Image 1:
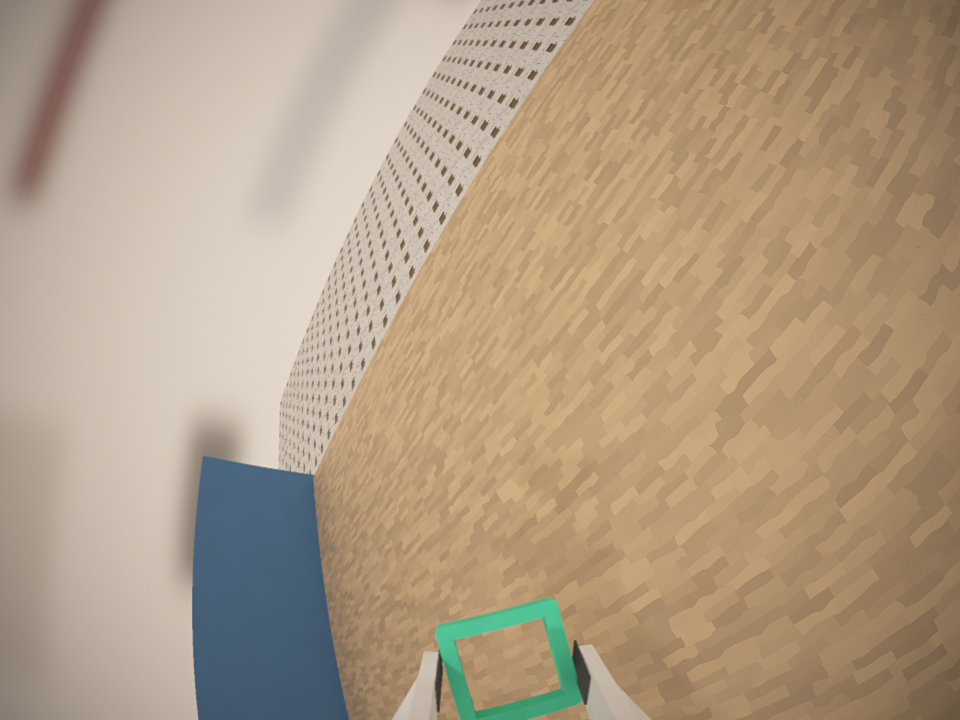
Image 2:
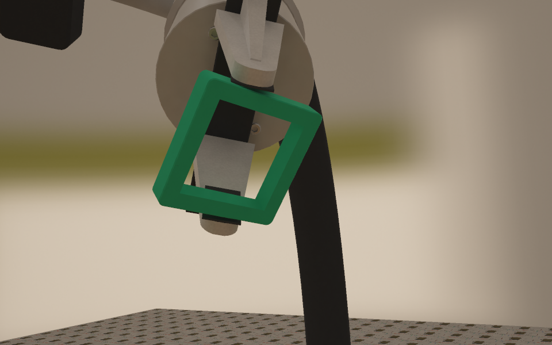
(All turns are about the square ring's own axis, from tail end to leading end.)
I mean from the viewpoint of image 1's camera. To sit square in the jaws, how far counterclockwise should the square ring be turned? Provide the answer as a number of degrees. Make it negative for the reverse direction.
-13.2

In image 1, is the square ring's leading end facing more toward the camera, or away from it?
Away

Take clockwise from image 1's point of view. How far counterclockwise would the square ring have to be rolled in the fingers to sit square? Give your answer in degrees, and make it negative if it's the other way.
-13.2

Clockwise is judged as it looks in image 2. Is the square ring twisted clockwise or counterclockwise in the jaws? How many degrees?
Clockwise, 13.2°

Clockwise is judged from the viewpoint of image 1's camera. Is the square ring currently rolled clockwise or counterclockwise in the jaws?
Counterclockwise
